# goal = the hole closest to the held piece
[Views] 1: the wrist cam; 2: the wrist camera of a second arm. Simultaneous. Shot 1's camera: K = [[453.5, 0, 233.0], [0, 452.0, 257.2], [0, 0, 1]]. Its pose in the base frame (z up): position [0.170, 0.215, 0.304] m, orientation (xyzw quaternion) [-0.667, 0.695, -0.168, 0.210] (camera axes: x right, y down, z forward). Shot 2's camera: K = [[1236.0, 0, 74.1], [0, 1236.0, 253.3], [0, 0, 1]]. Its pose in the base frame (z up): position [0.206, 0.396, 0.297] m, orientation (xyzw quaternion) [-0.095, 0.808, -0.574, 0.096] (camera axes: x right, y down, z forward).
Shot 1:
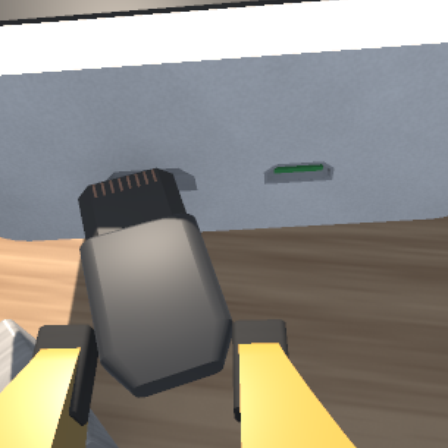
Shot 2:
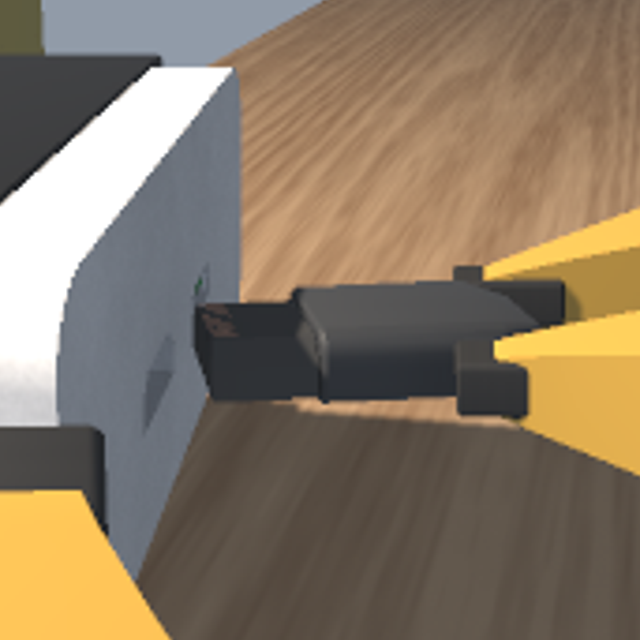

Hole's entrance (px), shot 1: [150, 181]
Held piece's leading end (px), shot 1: [126, 187]
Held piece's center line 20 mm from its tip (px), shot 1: [147, 262]
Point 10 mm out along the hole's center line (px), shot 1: [146, 216]
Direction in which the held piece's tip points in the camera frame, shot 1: [-0.32, -0.81, 0.50]
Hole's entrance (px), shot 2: [159, 376]
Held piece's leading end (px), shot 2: [201, 347]
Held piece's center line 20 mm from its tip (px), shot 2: [346, 340]
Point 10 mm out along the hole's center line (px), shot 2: [229, 381]
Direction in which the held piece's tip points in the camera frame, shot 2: [-1.00, 0.05, -0.02]
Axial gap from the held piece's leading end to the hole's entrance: 7 mm
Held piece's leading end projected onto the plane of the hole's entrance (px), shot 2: [154, 344]
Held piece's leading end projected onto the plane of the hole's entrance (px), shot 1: [129, 164]

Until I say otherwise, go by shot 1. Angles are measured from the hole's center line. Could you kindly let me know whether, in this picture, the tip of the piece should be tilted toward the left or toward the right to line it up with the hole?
The tip should be tilted toward the right.

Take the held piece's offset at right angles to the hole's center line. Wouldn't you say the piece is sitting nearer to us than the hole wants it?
Yes

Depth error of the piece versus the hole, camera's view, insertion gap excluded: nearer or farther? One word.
nearer

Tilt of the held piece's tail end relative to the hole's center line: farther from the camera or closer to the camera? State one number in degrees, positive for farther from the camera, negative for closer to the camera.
-5

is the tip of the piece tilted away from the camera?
yes

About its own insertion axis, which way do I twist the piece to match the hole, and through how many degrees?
Counterclockwise, through 3 degrees.

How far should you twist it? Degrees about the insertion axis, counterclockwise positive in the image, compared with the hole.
+3

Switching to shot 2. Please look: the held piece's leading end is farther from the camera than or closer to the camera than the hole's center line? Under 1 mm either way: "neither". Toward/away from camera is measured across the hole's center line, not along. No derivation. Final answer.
Closer

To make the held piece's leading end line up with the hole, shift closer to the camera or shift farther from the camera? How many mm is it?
5 mm farther

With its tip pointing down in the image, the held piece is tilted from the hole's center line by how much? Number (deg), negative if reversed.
7

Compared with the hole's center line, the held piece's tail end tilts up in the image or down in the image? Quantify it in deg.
7° up
